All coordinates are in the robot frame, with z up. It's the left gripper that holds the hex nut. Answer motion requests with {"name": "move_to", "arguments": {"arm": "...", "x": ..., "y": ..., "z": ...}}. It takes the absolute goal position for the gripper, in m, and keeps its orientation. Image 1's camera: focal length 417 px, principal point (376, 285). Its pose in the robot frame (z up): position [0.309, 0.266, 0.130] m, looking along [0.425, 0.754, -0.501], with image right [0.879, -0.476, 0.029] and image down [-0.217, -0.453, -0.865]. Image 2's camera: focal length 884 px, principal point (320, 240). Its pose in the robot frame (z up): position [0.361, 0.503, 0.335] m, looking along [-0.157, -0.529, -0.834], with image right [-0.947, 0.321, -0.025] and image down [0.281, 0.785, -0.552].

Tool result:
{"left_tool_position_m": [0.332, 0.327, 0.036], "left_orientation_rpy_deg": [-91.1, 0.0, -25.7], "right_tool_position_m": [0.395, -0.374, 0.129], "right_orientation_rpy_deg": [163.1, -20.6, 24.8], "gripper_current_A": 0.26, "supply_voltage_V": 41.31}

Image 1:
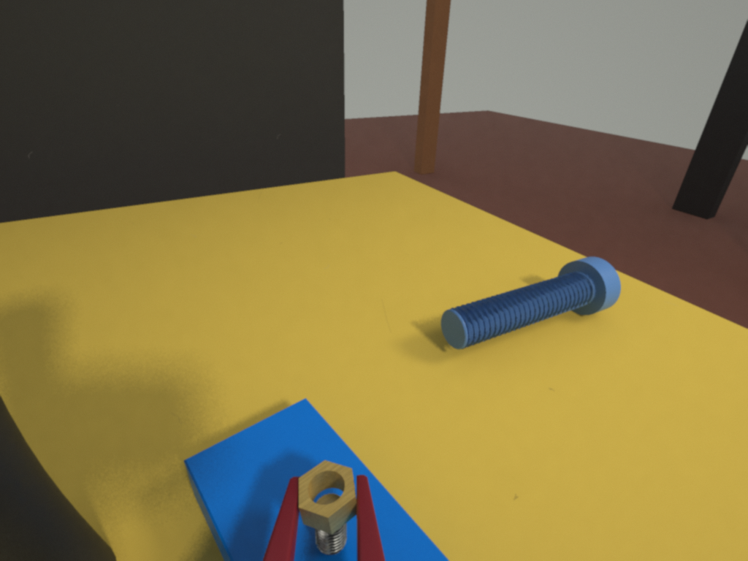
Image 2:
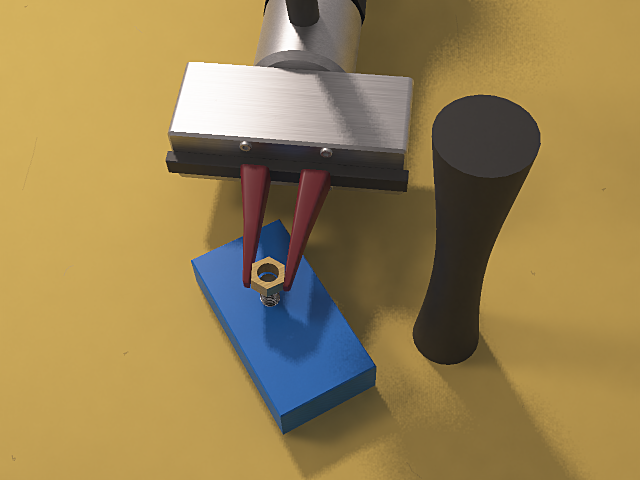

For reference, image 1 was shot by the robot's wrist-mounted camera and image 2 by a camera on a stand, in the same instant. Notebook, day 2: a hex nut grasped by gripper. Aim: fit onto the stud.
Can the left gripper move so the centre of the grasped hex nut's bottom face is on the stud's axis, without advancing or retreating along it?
{"name": "move_to", "arguments": {"arm": "left", "x": 0.332, "y": 0.327, "z": 0.036}}
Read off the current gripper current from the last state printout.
0.26 A
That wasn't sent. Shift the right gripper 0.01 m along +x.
{"name": "move_to", "arguments": {"arm": "right", "x": 0.405, "y": -0.374, "z": 0.129}}
